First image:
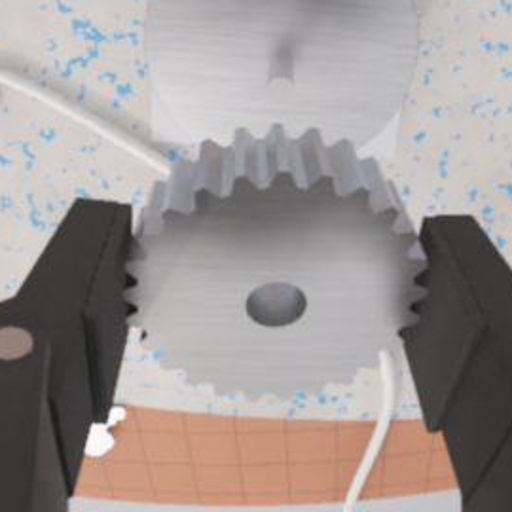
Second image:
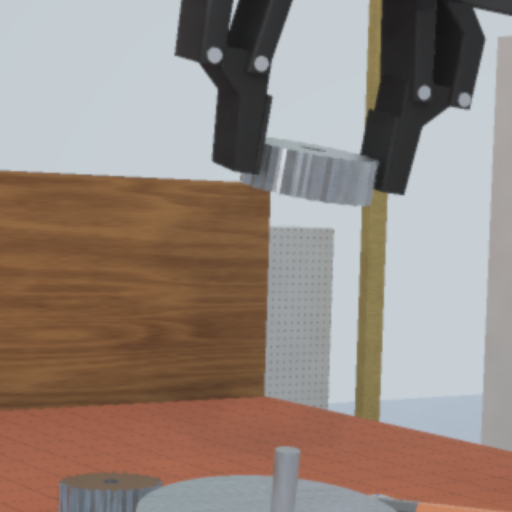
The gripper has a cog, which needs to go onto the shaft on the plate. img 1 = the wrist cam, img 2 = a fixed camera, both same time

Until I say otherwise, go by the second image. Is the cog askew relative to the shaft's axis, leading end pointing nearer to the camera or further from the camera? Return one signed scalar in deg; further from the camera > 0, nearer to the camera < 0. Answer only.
-0.2

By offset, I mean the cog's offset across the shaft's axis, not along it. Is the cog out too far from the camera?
Yes

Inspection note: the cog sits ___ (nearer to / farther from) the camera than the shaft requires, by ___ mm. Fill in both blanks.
Farther from, 3.1 mm
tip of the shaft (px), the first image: (280, 90)
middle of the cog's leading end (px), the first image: (272, 246)
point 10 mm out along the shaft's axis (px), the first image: (279, 102)
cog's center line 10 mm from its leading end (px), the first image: (275, 286)
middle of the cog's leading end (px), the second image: (305, 192)
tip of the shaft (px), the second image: (287, 450)
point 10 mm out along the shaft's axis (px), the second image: (290, 420)
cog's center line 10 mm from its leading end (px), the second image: (310, 161)
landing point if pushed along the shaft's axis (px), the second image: (283, 447)
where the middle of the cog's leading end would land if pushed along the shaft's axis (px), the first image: (281, 79)

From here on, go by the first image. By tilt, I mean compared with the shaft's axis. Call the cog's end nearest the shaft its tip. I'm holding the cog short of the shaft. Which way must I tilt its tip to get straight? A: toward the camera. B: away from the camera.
B

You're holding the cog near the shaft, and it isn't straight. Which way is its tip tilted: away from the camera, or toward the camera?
toward
